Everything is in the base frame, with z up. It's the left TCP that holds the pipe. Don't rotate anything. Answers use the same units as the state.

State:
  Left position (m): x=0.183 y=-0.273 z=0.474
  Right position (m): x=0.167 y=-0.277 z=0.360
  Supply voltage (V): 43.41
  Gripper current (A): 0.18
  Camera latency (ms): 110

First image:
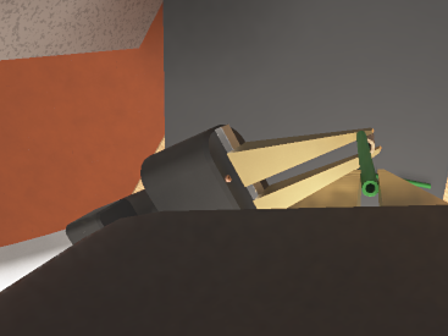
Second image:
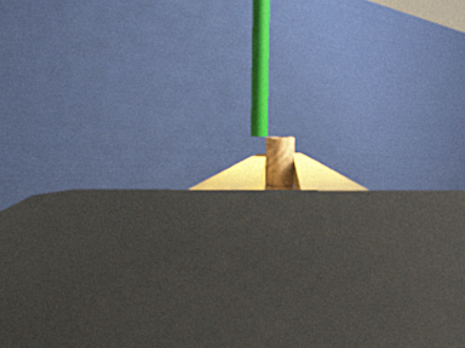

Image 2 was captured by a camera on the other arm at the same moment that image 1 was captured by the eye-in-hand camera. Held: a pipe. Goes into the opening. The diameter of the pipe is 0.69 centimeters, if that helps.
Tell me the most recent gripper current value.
0.18 A
